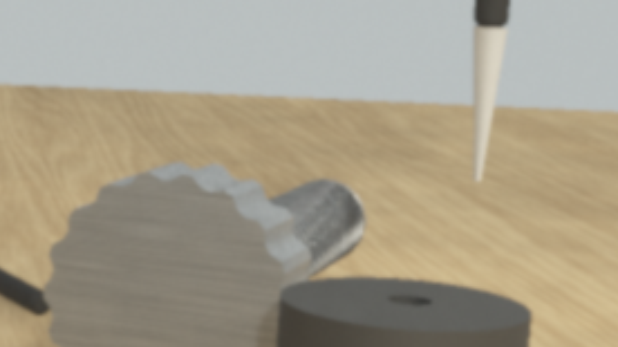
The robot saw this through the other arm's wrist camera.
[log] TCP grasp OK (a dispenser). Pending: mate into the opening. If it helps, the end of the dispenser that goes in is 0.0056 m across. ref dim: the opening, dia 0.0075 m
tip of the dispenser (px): (477, 180)
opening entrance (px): (409, 300)
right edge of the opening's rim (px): (432, 302)
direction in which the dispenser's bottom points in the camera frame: [-0.07, 0.99, 0.12]
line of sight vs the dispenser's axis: 82 degrees
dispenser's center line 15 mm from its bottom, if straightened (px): (484, 89)
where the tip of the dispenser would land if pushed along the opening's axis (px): (467, 306)
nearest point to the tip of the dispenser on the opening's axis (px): (418, 174)
